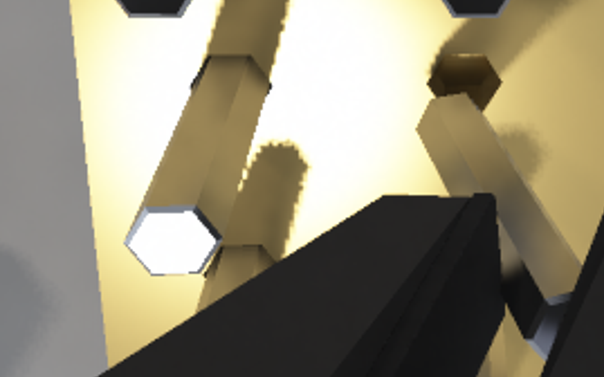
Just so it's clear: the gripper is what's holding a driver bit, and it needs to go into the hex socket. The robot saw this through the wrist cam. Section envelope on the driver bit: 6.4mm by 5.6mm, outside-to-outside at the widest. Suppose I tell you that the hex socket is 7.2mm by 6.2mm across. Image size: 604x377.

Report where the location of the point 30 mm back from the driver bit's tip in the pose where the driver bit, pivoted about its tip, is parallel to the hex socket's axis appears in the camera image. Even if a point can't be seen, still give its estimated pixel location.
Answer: [456, 288]

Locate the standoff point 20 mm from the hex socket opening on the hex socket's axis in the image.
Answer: [470, 172]

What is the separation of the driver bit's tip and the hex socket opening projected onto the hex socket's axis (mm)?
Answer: 6 mm

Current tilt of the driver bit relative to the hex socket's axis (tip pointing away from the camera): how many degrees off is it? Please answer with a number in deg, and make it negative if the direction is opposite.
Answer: 0

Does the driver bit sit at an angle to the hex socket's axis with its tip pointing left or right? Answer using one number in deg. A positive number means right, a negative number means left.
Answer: -12

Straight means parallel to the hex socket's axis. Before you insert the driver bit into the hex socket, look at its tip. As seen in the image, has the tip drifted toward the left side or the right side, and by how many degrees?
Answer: The left side, 12 degrees

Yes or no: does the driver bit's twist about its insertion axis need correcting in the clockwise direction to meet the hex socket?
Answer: Yes

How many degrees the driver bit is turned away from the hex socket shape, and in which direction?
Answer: 5° counterclockwise

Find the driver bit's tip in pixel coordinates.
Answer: [449, 121]

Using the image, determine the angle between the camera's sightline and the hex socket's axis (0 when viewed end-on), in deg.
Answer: 22°

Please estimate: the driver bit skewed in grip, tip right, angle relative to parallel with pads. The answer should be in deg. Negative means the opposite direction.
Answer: -30

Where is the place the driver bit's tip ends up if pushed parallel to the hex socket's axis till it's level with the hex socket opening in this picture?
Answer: [449, 97]

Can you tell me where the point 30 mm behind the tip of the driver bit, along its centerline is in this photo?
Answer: [541, 278]

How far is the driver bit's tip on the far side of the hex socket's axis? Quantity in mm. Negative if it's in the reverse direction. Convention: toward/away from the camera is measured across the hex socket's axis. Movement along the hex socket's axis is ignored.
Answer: 1

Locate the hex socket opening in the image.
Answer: [464, 83]

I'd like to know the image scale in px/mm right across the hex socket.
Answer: 10.7
